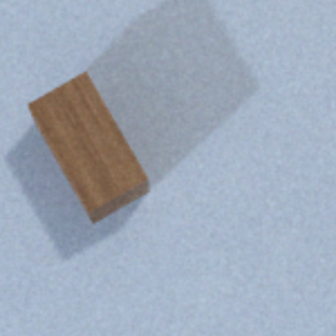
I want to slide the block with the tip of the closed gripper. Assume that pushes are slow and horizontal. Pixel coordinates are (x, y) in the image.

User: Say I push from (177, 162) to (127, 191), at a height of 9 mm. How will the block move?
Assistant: It slides, and turns clockwise by about 20° (seen from above).

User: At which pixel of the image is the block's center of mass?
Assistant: (89, 149)

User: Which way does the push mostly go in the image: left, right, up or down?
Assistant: left
